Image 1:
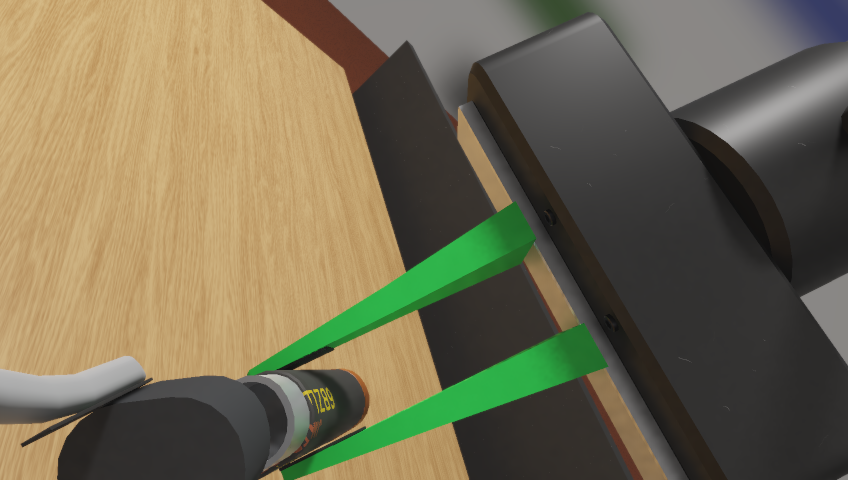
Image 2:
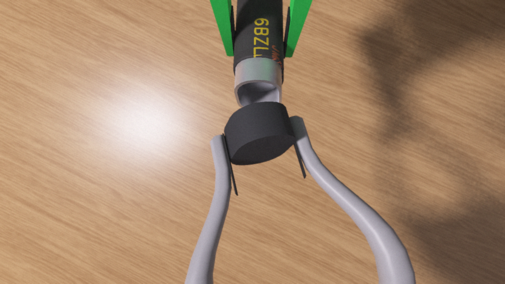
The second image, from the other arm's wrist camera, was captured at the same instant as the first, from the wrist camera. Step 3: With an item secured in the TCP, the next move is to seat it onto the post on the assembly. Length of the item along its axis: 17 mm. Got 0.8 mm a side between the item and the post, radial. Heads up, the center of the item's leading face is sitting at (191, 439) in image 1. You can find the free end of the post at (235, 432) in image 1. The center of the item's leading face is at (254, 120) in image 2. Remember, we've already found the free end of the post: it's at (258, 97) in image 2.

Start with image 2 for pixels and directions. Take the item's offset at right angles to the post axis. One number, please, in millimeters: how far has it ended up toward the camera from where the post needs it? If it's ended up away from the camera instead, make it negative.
-5.4 mm

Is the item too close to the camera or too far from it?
Too far

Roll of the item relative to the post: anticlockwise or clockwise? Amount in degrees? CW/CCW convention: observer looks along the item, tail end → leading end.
24° clockwise

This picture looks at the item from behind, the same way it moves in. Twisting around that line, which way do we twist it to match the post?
Counterclockwise.

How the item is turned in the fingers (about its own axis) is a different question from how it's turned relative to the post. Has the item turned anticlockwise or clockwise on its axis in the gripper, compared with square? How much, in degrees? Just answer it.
24° clockwise

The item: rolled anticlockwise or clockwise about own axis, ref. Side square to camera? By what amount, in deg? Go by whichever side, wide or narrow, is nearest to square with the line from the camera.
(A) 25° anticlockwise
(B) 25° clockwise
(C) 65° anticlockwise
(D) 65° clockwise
B

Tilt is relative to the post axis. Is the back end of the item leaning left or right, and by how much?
Right, 15°

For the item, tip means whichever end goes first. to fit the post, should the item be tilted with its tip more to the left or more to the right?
right
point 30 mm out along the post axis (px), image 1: (163, 452)
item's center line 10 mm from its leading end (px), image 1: (169, 458)
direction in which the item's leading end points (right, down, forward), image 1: [-0.02, 0.02, 1.00]
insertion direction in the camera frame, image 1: [0.08, 0.25, 0.96]
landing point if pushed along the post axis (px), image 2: (254, 102)
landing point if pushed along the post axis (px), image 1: (213, 434)
